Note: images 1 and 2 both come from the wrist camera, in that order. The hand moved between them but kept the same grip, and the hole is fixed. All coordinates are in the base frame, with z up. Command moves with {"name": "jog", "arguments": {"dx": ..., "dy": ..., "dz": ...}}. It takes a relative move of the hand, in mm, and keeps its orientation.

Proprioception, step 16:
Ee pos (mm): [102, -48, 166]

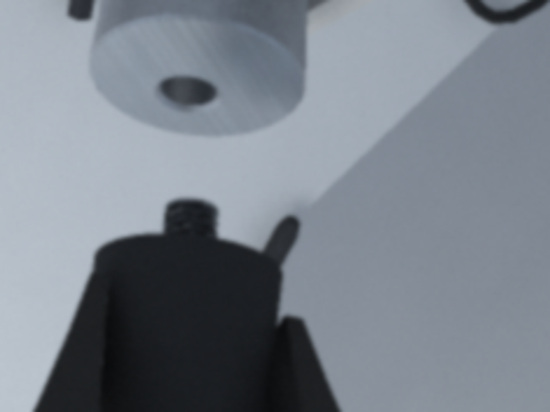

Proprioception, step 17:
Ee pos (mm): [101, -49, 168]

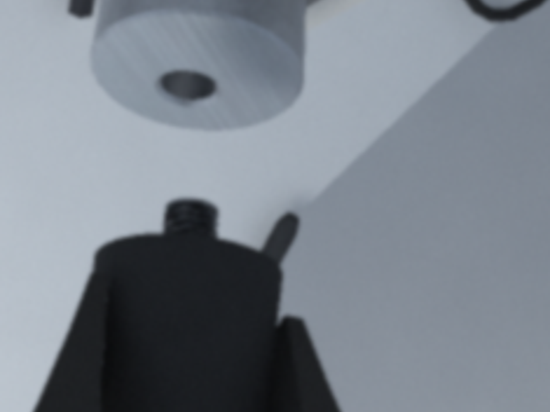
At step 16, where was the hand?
[102, -48, 166]

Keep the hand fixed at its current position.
{"name": "jog", "arguments": {"dx": 0, "dy": 0, "dz": 0}}
